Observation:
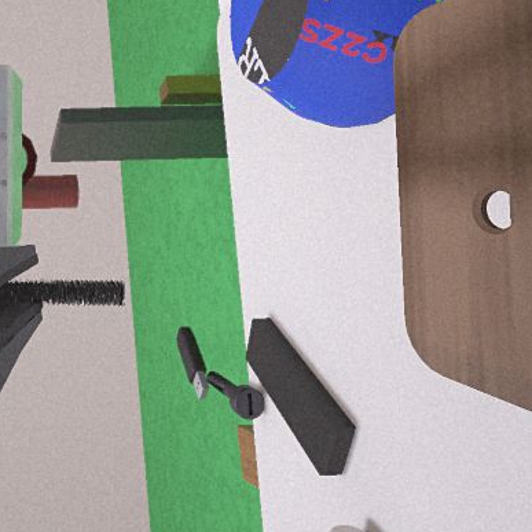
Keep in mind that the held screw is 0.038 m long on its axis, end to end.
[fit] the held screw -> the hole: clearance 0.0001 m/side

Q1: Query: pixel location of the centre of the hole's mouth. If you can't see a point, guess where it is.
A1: (493, 209)

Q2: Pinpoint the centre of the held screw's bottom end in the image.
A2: (123, 293)

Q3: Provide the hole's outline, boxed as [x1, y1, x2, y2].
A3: [476, 190, 511, 229]

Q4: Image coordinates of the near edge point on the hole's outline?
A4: (511, 207)

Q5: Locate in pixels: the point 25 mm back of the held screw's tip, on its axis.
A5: (10, 291)

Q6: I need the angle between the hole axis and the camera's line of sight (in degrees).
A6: 46 degrees

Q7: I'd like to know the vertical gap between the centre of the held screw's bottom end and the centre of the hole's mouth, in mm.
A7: 53.6 mm

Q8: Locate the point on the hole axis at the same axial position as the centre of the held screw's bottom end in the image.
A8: (166, 219)

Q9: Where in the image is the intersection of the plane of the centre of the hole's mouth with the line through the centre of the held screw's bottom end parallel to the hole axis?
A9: (359, 285)

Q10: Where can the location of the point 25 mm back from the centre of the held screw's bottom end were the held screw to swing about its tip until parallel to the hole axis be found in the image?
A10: (10, 297)

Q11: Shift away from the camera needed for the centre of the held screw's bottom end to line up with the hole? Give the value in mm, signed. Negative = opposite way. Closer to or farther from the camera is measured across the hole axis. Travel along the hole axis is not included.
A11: -35.5

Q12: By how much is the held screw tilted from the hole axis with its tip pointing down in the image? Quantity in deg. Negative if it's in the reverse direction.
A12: 3

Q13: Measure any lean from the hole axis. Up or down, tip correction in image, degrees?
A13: Up 3°
